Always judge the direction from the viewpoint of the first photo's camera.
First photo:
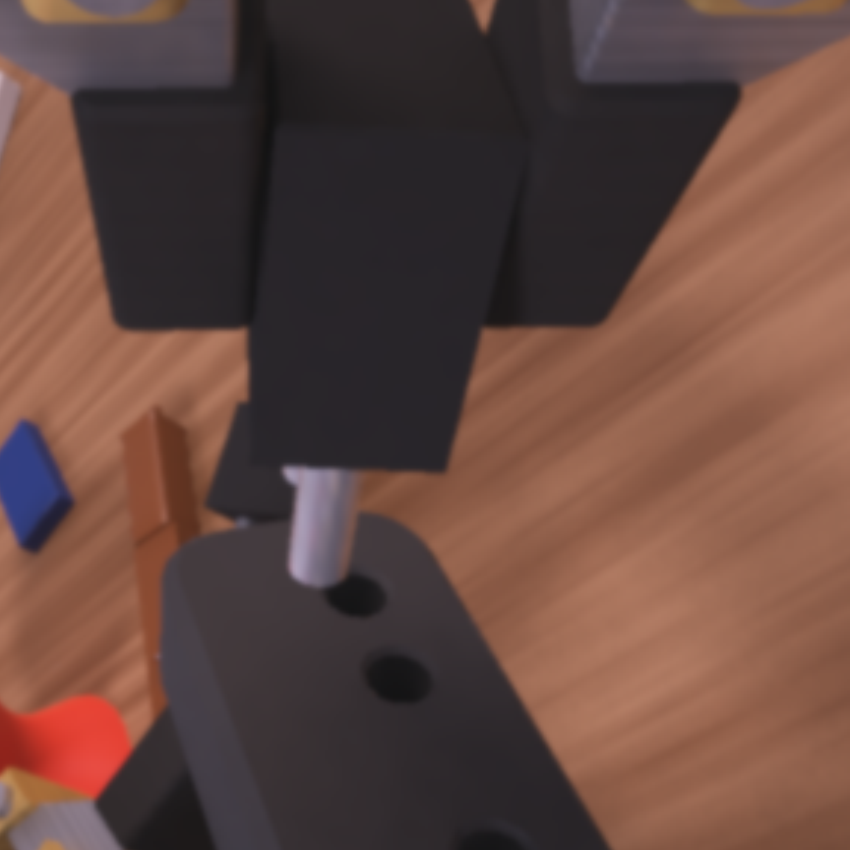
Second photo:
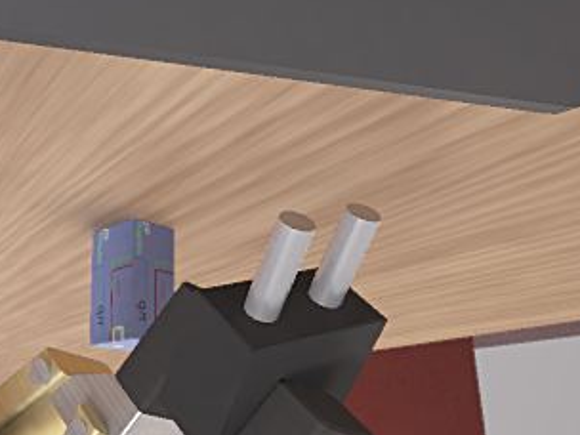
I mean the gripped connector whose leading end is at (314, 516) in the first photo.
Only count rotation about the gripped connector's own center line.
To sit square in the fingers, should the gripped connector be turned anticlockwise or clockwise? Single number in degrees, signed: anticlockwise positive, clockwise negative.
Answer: 0
